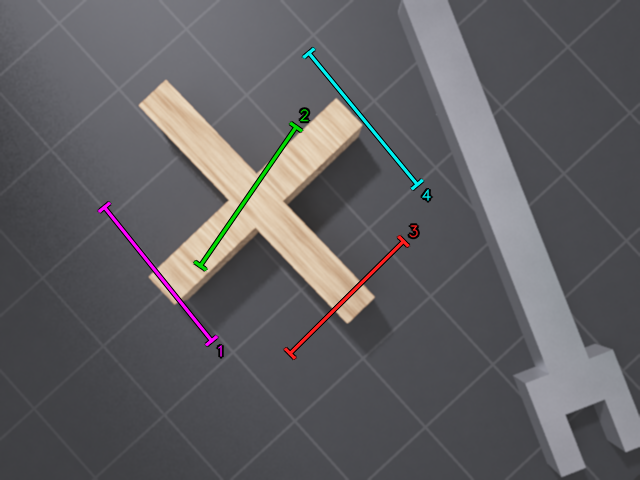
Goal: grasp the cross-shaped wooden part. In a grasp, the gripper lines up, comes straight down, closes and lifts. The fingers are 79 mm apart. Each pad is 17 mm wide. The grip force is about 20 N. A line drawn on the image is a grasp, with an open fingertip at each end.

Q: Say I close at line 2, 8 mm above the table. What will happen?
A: A finger hits the cross-shaped wooden part on the way in.

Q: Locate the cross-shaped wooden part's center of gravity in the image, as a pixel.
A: (259, 203)
